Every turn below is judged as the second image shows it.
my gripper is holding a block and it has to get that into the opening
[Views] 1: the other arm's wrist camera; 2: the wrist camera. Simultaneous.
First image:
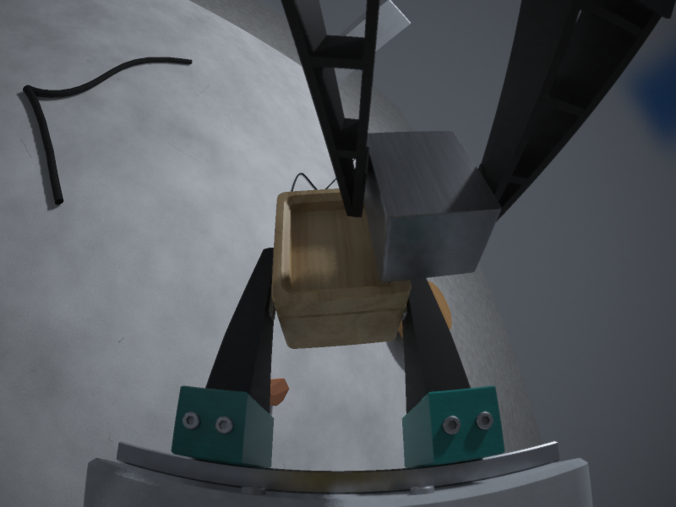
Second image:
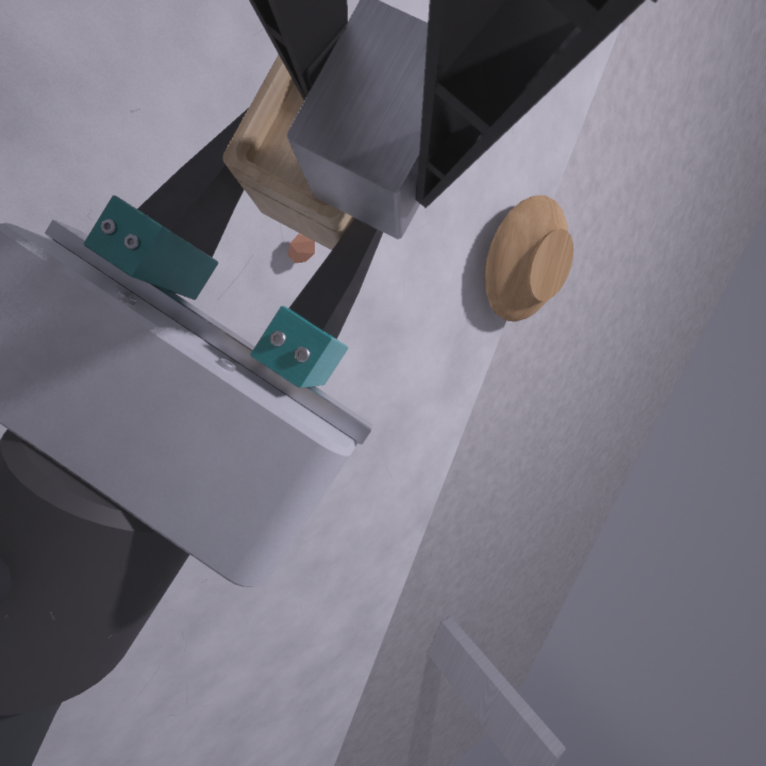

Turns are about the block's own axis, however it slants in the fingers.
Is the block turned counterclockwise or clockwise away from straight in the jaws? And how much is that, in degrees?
12° counterclockwise
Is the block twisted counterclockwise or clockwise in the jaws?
Counterclockwise
